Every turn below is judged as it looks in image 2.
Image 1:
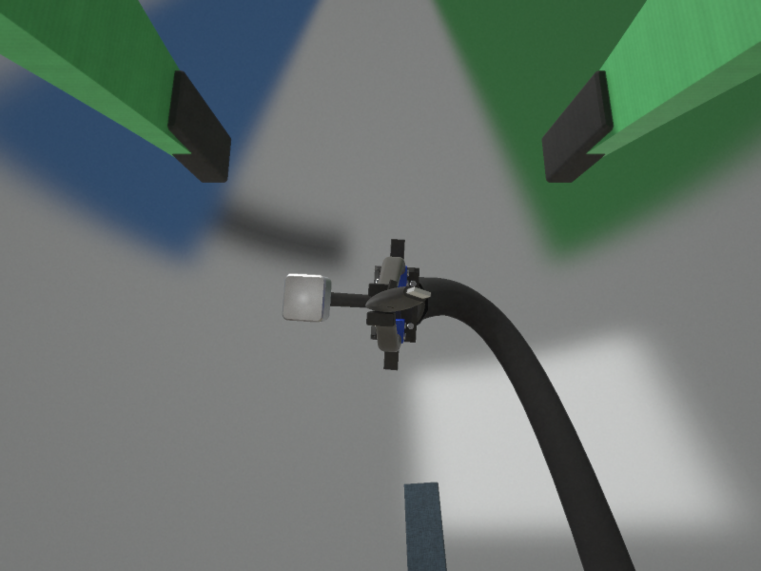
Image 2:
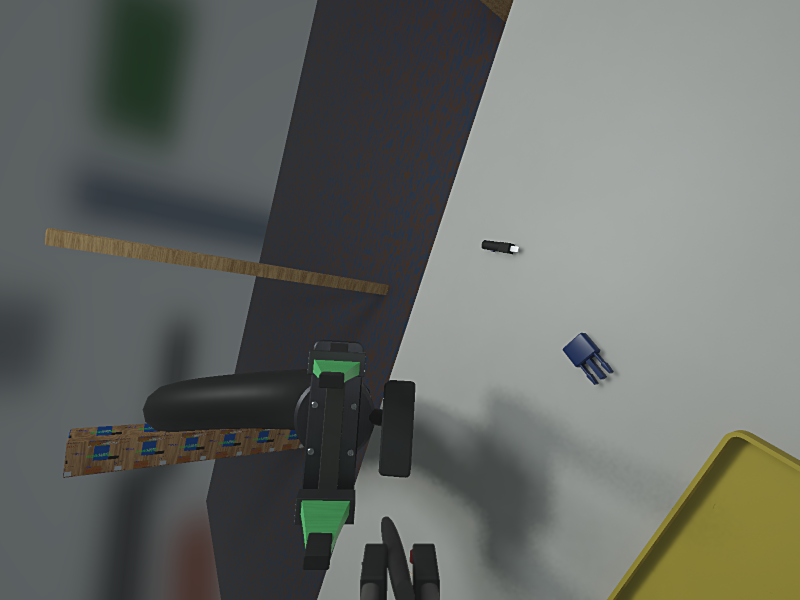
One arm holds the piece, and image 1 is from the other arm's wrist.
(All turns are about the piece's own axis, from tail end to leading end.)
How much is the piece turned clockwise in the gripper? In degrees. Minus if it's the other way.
-14
